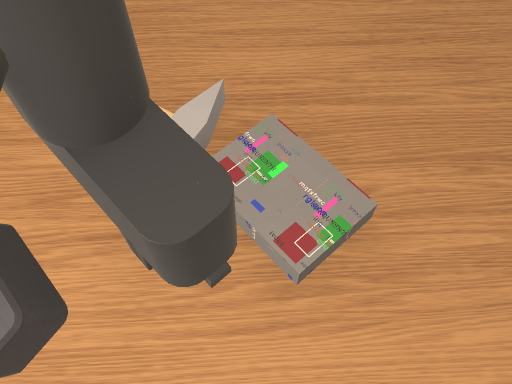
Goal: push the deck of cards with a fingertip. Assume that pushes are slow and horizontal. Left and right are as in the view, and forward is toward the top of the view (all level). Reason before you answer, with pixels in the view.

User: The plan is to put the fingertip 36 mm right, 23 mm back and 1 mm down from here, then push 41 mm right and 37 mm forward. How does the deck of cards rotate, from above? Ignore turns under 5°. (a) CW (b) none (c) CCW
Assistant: Center of mass: (283, 193)
Path: (216, 285) to (286, 226)
Looking along the push, its line passes 16 mm right of the center of mass.
Pushing on the right turns it counterclockwise.
Answer: c
